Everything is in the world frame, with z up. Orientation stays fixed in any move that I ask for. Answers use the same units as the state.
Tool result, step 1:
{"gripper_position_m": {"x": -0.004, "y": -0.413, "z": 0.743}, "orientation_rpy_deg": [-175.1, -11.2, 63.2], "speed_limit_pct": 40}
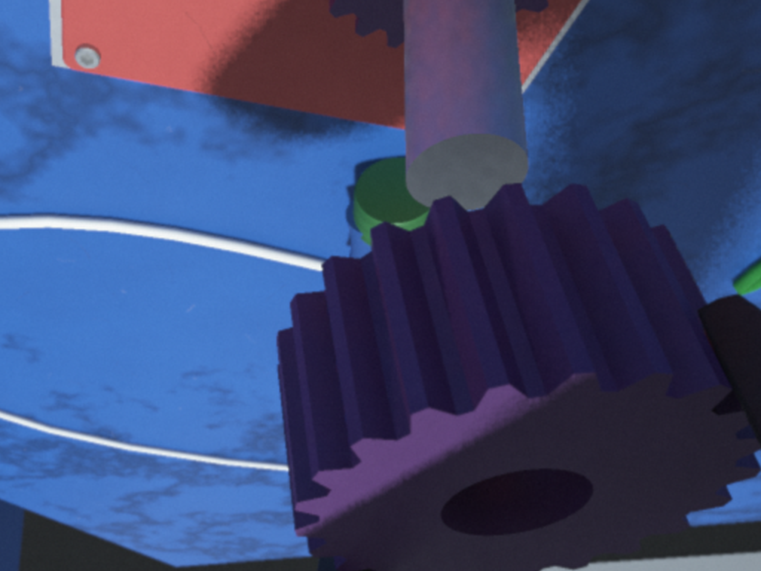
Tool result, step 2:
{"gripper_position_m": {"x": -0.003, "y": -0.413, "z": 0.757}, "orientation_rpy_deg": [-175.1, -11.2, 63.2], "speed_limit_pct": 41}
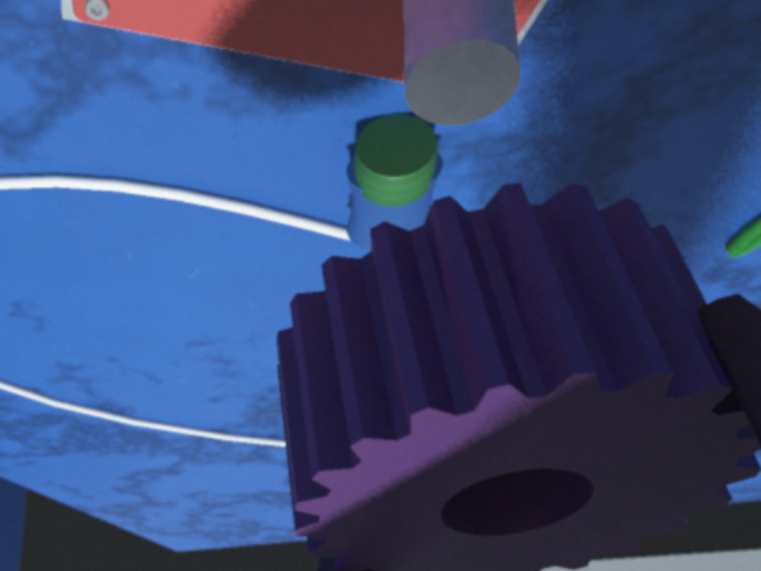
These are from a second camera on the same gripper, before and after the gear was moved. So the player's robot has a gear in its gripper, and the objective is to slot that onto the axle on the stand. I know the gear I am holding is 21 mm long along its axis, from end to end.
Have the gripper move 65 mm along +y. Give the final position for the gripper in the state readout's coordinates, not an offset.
{"x": -0.003, "y": -0.348, "z": 0.757}

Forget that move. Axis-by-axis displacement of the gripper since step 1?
{"x": 0.001, "y": 0.000, "z": 0.014}
